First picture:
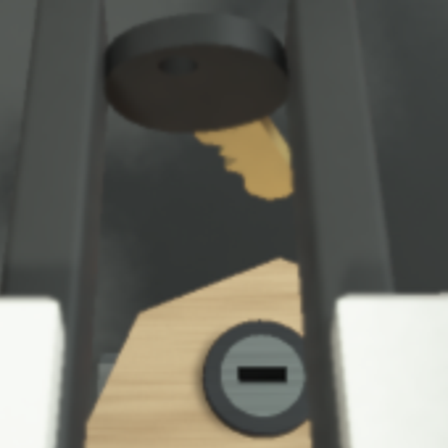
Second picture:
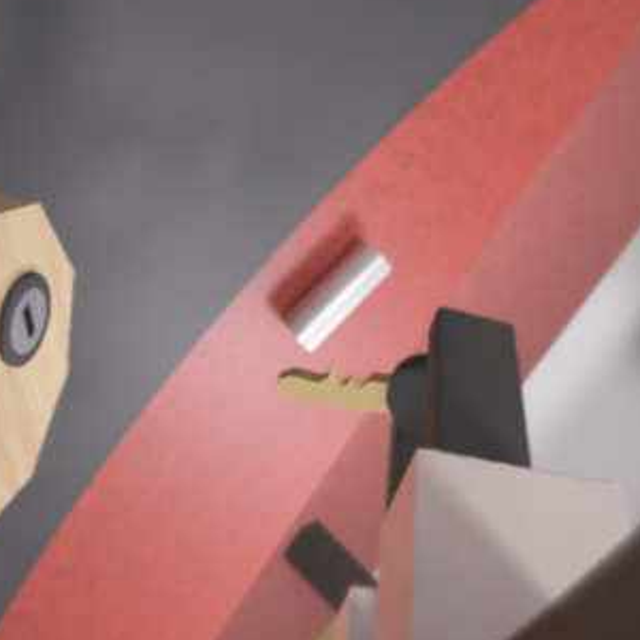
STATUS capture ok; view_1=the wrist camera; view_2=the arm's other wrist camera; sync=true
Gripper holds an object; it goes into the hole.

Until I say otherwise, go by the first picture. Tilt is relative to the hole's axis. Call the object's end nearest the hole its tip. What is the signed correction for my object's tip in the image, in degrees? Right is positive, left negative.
-18°

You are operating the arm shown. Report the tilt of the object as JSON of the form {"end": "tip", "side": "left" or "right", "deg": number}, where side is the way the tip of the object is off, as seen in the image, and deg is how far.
{"end": "tip", "side": "right", "deg": 18}

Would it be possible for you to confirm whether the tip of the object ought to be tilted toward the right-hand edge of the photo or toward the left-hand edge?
It ought to be tilted toward the left-hand edge.

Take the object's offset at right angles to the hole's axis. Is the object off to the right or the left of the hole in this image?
The left

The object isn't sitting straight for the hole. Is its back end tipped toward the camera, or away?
Toward

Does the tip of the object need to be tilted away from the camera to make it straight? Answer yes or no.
no

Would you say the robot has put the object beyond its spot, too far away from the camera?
Yes

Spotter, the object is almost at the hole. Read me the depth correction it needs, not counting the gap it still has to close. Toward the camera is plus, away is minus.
+2.5 mm
